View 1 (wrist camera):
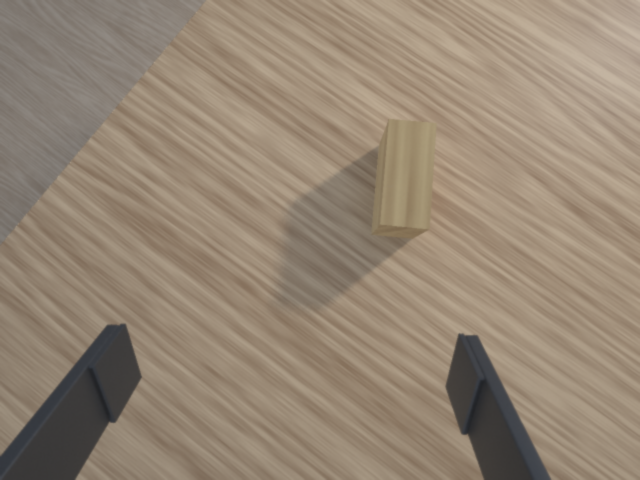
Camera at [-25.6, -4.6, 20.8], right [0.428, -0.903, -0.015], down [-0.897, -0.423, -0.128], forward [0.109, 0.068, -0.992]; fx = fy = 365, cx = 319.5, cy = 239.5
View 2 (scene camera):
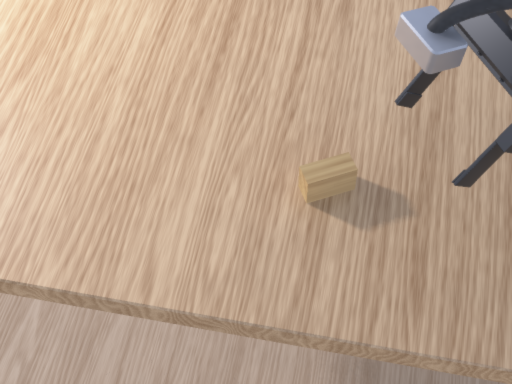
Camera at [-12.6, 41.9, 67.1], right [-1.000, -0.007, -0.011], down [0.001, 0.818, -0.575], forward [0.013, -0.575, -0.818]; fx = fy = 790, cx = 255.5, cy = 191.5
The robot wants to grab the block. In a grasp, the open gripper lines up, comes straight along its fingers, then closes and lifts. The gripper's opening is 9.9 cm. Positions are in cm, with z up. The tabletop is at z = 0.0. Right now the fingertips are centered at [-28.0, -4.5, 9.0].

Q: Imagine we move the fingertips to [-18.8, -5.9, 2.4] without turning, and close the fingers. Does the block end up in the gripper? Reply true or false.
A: true

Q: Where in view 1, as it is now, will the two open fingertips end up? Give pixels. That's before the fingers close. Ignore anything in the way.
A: [309, 175] and [501, 179]

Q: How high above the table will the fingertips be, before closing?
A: 2.4 cm
